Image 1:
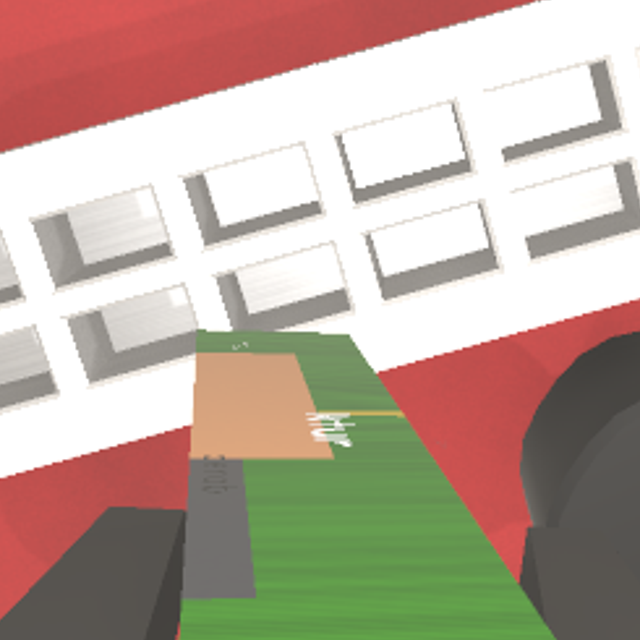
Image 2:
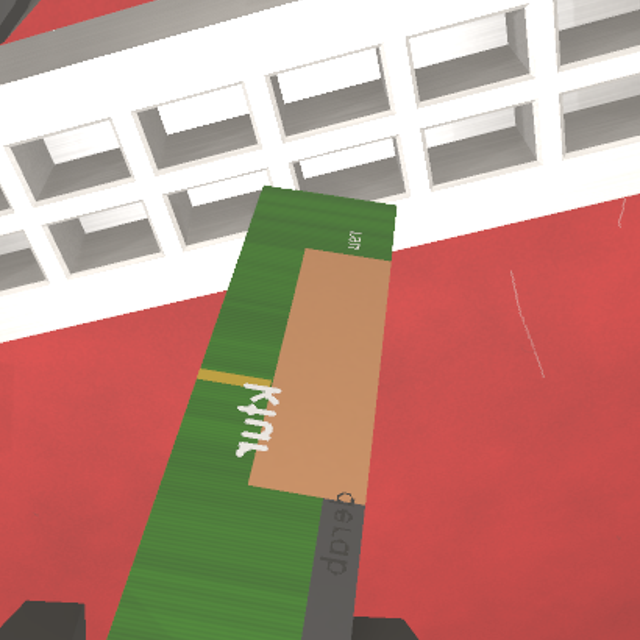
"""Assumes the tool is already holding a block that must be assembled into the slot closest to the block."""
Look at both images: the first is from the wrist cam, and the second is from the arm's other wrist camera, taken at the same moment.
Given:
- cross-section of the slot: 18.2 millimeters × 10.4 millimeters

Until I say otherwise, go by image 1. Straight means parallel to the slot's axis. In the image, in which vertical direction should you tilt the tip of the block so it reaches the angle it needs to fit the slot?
Up
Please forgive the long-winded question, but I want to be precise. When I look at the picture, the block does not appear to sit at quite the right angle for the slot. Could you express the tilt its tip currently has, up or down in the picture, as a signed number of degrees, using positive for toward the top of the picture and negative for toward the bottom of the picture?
-4.8°
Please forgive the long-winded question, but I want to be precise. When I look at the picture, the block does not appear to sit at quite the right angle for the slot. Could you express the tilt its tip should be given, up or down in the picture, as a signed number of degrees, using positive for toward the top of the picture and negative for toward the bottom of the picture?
+4.8°
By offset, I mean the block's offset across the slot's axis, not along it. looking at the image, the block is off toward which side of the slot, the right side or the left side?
the right side
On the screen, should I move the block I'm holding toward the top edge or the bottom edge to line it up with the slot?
bottom
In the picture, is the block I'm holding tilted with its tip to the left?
Yes
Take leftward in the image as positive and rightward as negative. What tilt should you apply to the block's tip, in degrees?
-9.2°
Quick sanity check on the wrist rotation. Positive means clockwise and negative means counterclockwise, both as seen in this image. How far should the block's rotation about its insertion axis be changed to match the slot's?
-19.7°
